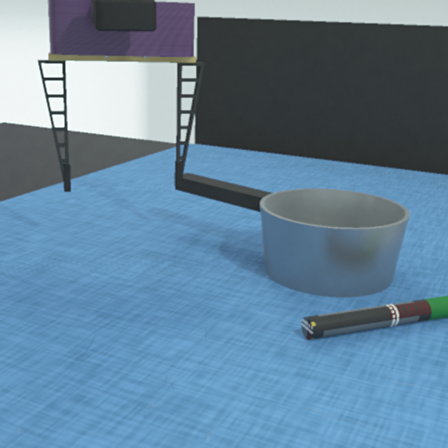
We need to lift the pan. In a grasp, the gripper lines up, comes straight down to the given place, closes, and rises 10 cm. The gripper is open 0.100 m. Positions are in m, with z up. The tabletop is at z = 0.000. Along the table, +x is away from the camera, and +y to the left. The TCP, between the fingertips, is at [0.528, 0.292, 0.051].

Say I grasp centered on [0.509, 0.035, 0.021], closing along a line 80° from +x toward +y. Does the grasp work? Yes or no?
No
